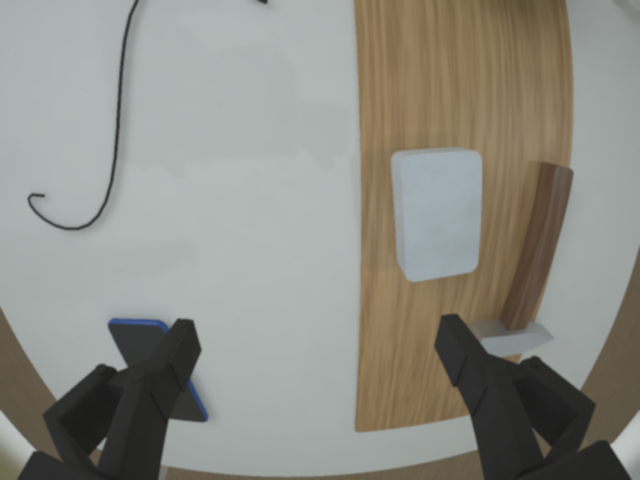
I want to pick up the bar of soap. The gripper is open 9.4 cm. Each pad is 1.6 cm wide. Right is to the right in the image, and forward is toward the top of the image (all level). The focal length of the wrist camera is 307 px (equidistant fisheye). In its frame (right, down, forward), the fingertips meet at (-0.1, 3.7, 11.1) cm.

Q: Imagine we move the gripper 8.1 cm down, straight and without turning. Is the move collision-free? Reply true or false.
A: true
